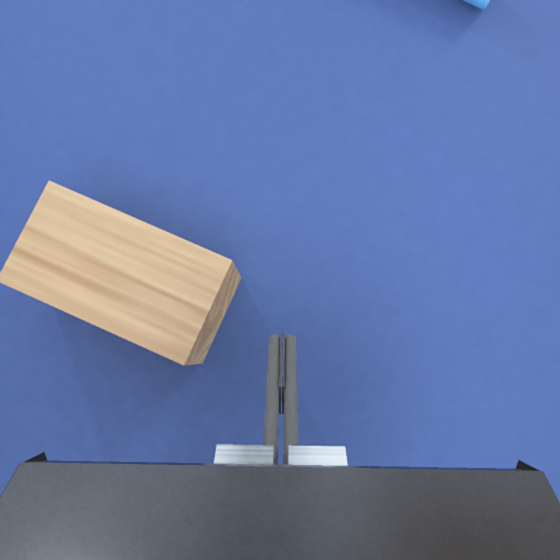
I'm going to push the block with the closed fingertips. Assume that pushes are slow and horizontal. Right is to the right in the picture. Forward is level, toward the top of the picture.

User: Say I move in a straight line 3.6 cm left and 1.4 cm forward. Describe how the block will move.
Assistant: It slides along with almost no turn.
